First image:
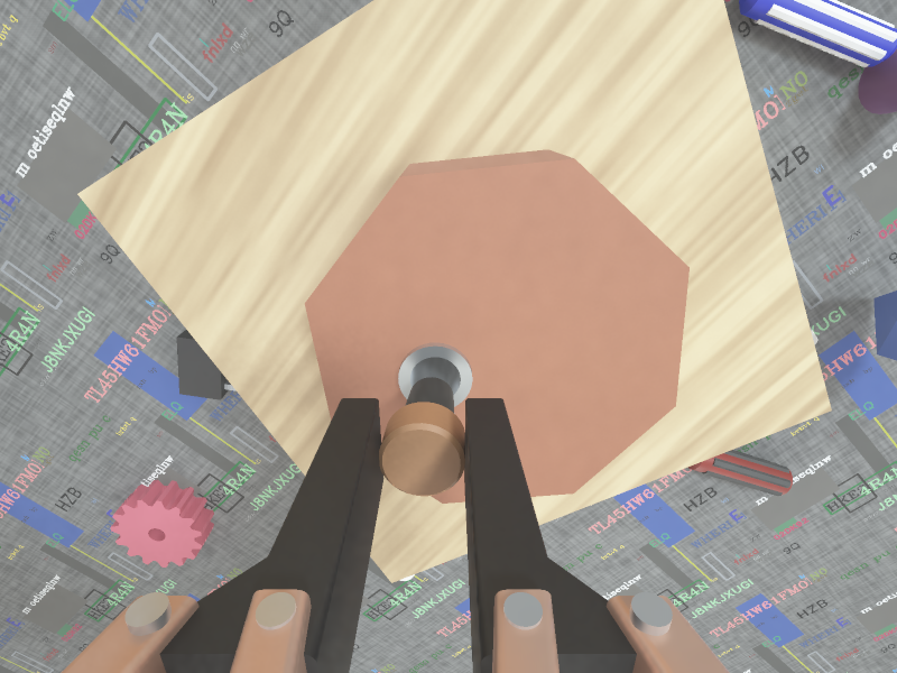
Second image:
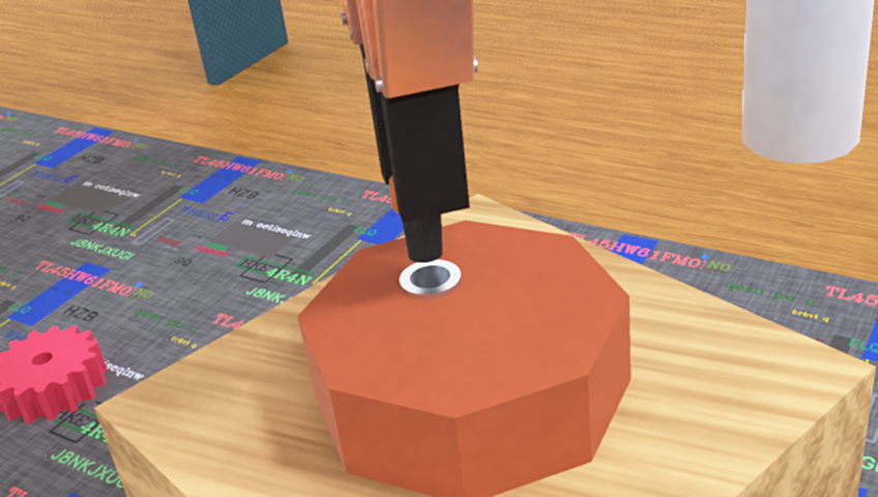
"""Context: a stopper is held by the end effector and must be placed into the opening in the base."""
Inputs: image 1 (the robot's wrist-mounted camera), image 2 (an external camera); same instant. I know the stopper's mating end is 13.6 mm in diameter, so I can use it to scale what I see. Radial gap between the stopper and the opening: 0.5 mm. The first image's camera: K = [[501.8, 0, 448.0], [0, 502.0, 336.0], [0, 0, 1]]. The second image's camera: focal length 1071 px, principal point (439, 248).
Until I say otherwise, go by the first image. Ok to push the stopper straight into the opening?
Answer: No. Swing the stopper's rear end 3° right, pivoting on its leading end. Shift the stopper 1 mm right. Then push it straight in.
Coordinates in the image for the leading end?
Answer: (431, 396)
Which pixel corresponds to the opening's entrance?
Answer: (435, 379)
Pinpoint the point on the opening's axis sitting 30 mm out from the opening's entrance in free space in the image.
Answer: (432, 441)
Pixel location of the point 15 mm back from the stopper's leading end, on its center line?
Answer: (427, 426)
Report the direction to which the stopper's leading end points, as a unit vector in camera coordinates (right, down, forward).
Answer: [0.04, -0.37, 0.93]
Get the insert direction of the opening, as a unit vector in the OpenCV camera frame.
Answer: [0.00, -0.40, 0.91]
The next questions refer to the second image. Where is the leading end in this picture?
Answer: (425, 254)
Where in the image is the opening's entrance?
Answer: (430, 276)
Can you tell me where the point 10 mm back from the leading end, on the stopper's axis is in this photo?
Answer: (422, 228)
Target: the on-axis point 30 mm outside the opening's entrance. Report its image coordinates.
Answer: (419, 202)
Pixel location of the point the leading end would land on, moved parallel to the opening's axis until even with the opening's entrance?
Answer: (428, 275)
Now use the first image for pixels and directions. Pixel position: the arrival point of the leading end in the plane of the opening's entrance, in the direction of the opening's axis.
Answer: (432, 381)
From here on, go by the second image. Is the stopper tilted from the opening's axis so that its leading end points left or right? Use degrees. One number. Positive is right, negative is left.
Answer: -2
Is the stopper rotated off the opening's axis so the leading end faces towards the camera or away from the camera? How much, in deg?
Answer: 3° towards
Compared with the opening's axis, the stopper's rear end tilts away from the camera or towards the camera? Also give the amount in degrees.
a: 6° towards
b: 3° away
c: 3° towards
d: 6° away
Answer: b
